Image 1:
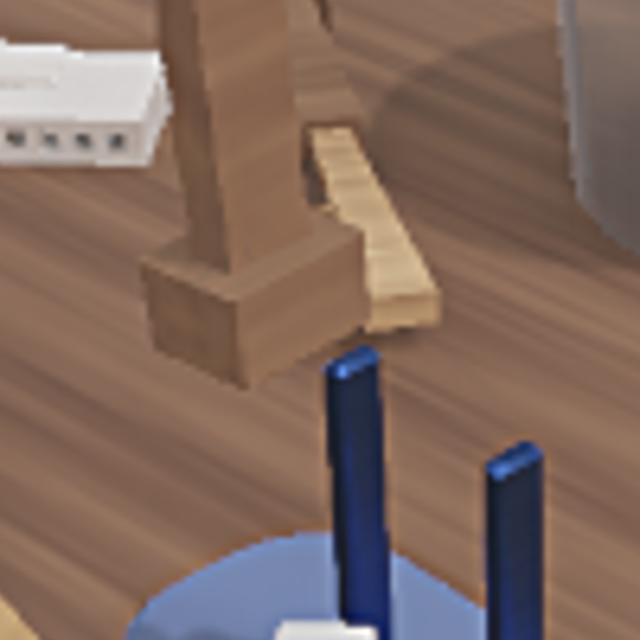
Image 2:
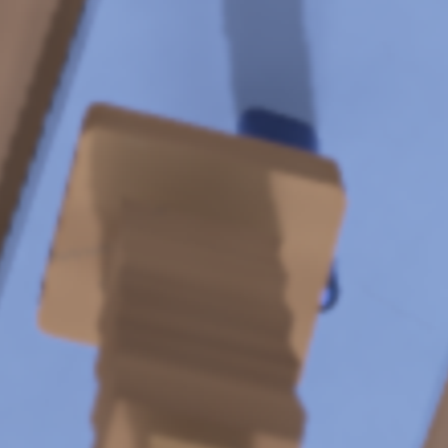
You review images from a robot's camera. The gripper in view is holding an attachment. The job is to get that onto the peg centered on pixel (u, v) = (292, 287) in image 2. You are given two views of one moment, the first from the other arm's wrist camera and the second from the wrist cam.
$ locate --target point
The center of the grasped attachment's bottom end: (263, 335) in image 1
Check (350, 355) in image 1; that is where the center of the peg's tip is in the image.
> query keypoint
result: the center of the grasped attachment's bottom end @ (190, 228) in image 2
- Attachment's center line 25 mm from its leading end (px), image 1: (225, 51)
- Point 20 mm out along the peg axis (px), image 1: (338, 141)
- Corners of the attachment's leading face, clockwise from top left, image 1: (148, 349), (279, 279), (377, 321), (245, 394)
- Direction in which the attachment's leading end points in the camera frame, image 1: [0.05, 0.76, 0.64]
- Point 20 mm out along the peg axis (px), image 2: (303, 397)
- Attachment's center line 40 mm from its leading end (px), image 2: (195, 417)
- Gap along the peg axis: 3.9 mm
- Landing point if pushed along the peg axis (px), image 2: (190, 209)
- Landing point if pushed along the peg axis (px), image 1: (266, 374)
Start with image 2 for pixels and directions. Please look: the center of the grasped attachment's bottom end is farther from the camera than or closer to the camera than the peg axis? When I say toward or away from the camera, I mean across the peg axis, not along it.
Closer
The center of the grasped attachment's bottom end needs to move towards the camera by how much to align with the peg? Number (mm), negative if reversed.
-5.0
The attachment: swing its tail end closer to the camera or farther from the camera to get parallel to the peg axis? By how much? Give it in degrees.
Farther, 3 deg
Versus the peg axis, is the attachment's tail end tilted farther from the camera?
No
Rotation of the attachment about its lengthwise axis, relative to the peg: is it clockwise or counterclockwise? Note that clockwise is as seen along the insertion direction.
Counterclockwise
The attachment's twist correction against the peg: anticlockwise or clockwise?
The twist correction is clockwise.
